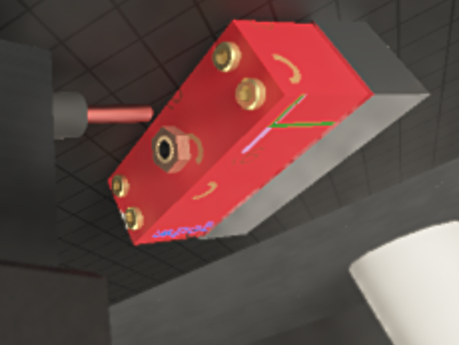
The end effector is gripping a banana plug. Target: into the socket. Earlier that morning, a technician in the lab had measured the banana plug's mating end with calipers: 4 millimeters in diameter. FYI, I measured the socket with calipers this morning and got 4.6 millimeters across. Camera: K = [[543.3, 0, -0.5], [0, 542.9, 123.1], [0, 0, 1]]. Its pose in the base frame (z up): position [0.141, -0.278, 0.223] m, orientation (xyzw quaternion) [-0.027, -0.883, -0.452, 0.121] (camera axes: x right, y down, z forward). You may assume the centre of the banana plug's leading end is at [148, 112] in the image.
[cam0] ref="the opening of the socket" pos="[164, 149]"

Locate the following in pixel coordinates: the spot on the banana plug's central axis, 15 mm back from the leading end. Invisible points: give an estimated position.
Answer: [88, 114]

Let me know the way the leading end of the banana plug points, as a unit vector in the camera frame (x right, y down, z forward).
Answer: [0.93, -0.03, 0.38]

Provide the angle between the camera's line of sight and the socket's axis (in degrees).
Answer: 52.5

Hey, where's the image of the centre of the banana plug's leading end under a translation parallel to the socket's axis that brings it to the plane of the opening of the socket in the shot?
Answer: [182, 111]

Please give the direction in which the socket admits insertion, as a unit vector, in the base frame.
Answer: [-0.98, 0.21, 0.00]

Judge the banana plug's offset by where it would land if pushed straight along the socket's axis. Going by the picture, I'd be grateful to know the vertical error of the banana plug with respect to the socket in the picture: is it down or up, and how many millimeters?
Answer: Up, 8.5 mm

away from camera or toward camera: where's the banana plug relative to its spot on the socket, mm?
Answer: toward camera, 6.9 mm

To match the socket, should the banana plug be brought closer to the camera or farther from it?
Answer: Farther

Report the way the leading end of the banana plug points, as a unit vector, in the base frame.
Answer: [-0.97, 0.23, -0.02]

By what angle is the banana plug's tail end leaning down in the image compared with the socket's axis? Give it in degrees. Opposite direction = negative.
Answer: 0.3

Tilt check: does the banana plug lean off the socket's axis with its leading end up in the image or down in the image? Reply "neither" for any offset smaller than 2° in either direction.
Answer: neither

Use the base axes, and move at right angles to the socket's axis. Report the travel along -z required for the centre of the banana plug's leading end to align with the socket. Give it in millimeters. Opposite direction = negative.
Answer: -2.9
